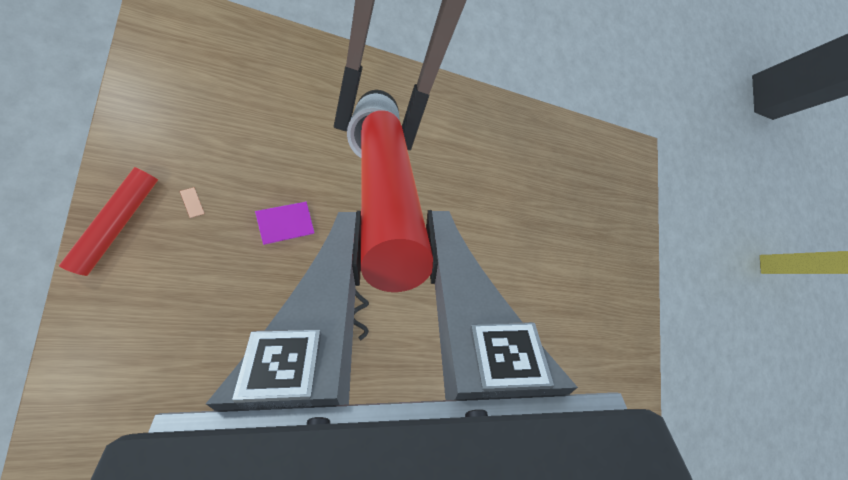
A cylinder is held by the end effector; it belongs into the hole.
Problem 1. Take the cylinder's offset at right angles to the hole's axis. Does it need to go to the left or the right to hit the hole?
left
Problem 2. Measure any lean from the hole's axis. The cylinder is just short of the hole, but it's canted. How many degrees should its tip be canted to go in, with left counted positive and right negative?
-4°
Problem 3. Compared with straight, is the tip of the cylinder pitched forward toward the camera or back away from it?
The tip is pitched forward toward the camera.
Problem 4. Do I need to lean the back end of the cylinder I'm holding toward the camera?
Yes.
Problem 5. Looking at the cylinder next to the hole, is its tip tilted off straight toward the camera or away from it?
Its tip is tilted off toward the camera.
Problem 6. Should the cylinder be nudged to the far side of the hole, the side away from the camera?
Yes
